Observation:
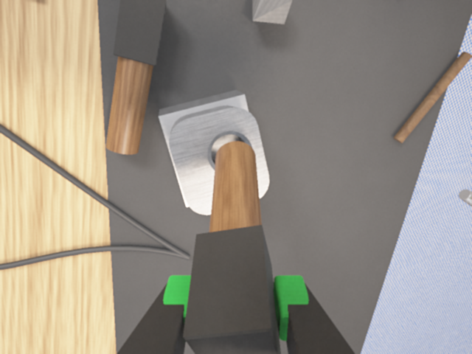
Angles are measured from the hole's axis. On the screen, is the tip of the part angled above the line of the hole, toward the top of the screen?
Yes
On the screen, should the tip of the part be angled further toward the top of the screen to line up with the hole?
No
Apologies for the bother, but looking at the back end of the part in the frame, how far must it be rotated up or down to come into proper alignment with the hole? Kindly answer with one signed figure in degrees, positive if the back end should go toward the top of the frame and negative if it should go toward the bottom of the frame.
+24°
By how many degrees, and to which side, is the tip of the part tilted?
9° to the right
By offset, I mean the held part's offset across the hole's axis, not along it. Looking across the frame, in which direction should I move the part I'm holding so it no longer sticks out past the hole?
To the left.
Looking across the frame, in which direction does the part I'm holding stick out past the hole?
To the right.
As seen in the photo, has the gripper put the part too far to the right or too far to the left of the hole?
It has put it too far to the right.
